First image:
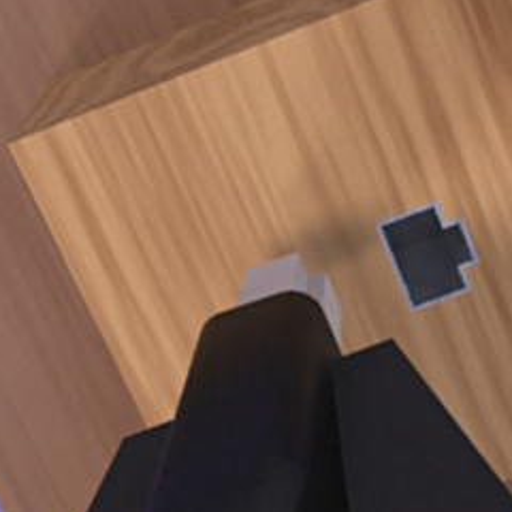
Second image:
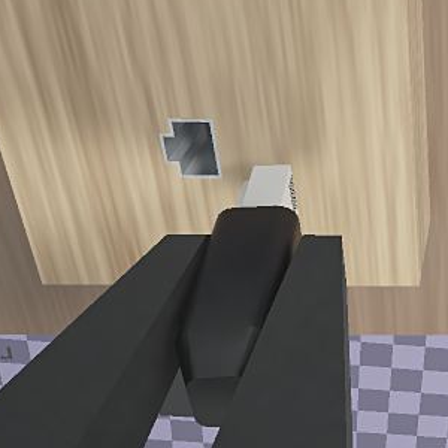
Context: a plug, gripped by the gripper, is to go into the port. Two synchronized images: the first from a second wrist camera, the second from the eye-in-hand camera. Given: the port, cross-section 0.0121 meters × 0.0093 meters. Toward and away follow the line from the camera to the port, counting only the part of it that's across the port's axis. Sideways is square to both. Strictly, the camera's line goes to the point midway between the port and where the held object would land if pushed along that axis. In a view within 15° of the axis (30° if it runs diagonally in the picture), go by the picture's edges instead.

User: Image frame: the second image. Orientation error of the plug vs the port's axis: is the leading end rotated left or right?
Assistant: left
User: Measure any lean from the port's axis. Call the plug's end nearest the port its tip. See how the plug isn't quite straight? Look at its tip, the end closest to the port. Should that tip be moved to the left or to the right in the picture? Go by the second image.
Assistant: Right
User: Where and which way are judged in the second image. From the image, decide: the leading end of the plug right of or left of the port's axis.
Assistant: right
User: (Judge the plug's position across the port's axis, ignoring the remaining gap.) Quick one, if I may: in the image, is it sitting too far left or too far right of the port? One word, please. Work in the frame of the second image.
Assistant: right
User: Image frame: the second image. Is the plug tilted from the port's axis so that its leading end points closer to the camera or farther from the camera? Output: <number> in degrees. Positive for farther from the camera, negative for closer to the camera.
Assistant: -1
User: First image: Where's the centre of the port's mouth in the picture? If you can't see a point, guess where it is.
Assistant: [423, 257]
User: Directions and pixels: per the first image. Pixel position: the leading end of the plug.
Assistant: [290, 302]
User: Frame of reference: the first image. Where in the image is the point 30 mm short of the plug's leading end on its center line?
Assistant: [268, 460]
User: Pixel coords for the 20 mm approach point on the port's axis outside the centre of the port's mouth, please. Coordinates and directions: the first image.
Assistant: [457, 344]
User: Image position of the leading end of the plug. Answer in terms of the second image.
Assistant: [276, 189]
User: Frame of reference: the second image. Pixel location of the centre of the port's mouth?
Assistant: [195, 149]
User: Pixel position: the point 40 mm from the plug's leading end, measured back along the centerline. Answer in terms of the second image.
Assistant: [234, 354]
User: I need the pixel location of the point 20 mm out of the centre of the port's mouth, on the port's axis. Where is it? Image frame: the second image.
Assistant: [155, 208]
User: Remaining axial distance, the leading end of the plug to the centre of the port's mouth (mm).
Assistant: 7 mm
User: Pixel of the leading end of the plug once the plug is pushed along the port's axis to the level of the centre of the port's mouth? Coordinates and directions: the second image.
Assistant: [285, 169]
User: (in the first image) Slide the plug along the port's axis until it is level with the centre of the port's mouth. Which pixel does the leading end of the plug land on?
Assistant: [287, 274]
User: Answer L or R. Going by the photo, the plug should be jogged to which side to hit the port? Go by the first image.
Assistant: R
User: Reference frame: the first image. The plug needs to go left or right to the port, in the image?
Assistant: Right
